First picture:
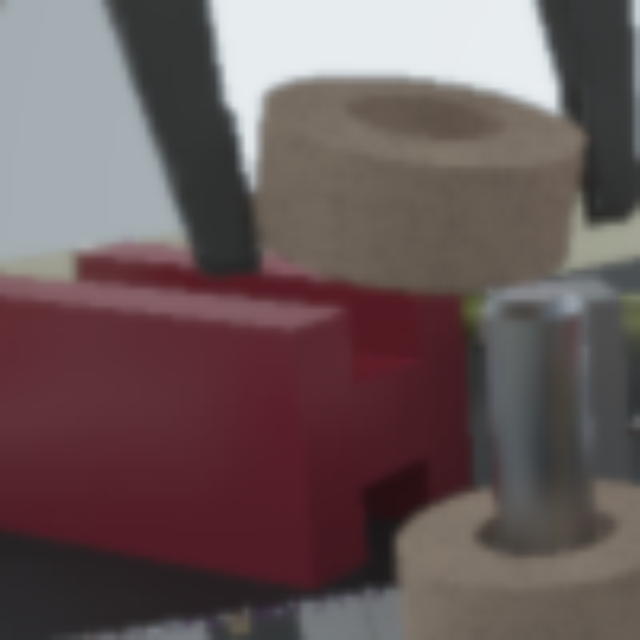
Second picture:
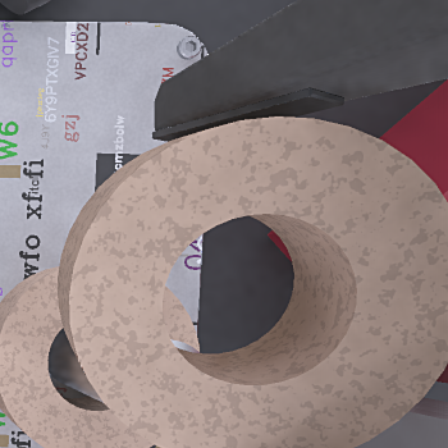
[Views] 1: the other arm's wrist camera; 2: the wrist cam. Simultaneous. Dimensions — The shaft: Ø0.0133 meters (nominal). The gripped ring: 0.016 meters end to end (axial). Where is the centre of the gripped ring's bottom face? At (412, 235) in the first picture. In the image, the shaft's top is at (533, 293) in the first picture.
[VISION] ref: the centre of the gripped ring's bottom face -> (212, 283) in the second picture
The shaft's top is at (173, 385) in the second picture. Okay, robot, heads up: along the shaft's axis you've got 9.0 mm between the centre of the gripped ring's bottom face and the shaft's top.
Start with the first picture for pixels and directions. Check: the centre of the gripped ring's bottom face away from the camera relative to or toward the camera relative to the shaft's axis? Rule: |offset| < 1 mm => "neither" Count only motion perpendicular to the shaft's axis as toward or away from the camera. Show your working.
The first picture: leading end at (412, 235), shaft at (533, 293)
The second picture: leading end at (212, 283), shaft at (173, 385)
Let g be the gap along the axis, d the offset away from the first picture's camera, and s the offset to the right in the first picture
s ≈ -14.8 mm
In the first picture it looks 8.2 mm out along the axis: 0.97 g + 0.22 d + 0.01 s = 8.2
In the second picture it looks 0.5 mm out along the axis: 0.42 g + 0.9 d + 0.09 s = 0.5
Solving: g = 9.1 mm, d = -2.2 mm
=> toward

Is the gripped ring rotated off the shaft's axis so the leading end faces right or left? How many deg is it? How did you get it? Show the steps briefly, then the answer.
Leading end at (412, 235)
10 mm back along its center line: (421, 160)
If it were straight, that would be at (407, 157)
The difference has a component of 13.9 px right
At about 8.18 px/mm, that's 13.9 / 8.18 = 1.7 mm
Its rear end leans asin(1.7 / 10) = 10° that way, so its leading end points left
=> 10° left

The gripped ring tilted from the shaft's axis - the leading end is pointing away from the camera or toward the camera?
away

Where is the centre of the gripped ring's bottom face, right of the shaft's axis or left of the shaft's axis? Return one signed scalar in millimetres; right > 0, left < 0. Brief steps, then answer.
Leading end at (412, 235), shaft at (533, 293)
Gap along the axis ≈ 9.0 mm
Pushed straight on, it lands at (417, 304)
Its miss has a component of 116.5 px left
Scale that way ≈ 7.86 px/mm
Offset = 116.5 / 7.86 = 14.8 mm
=> -14.8
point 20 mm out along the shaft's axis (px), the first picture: (525, 142)
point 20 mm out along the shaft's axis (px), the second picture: (250, 409)
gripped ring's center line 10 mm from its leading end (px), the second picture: (238, 294)
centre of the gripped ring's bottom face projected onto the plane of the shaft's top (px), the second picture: (181, 284)

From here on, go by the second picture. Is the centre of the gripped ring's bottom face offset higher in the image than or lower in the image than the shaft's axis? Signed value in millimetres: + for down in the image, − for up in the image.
-14.9

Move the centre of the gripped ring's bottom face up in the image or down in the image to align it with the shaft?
down
